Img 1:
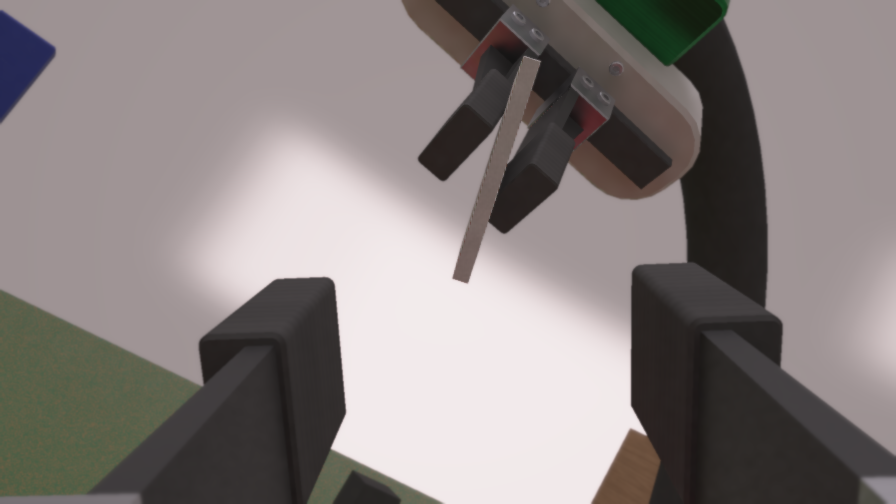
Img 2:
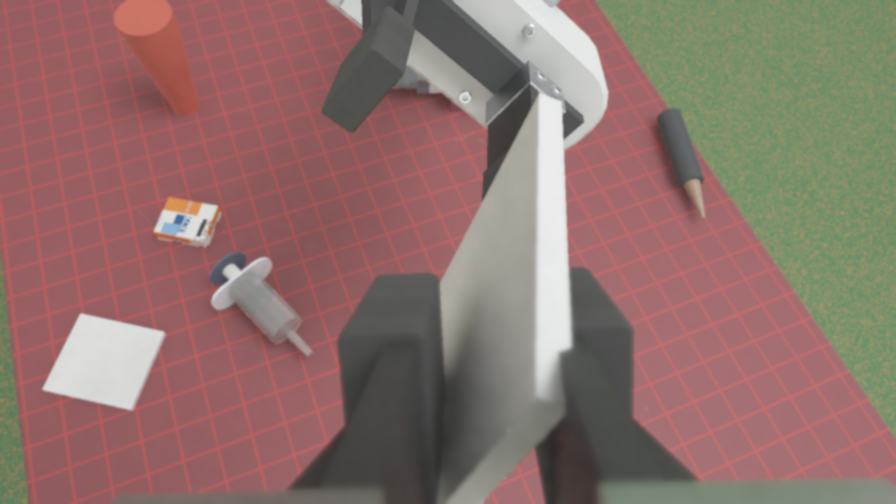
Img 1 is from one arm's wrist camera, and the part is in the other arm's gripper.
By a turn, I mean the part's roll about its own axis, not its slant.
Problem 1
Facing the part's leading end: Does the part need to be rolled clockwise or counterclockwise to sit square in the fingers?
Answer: Clockwise

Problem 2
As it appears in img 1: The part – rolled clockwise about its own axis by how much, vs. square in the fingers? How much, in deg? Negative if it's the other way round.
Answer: -23

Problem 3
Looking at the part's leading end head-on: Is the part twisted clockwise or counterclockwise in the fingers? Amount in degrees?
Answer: Counterclockwise, 23°

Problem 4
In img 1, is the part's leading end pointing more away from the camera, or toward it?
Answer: Toward

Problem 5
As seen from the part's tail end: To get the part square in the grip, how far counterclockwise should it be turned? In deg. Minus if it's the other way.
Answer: 23
